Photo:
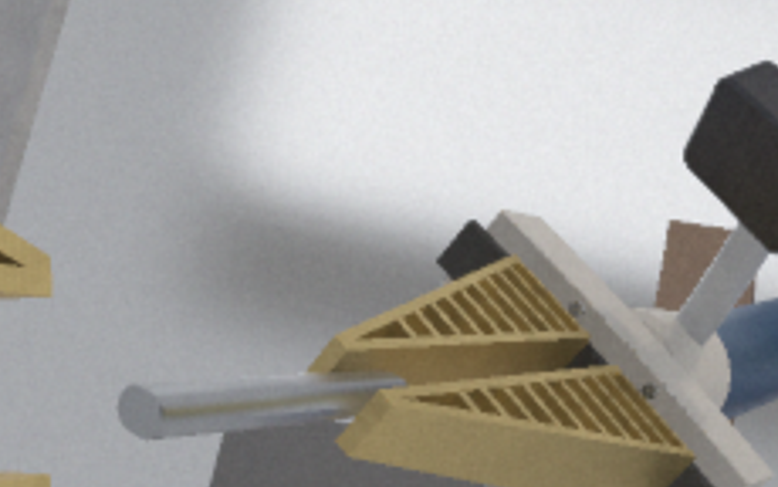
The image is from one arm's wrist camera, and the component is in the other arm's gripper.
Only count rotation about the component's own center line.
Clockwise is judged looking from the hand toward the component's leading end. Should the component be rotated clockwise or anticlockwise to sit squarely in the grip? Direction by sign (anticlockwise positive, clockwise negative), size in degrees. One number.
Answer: 25

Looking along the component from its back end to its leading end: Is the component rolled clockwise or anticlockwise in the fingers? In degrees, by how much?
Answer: clockwise, 25°

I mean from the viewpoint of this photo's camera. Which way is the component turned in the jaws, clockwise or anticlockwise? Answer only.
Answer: anticlockwise

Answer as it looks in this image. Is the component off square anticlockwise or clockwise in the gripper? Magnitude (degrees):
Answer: anticlockwise, 25°
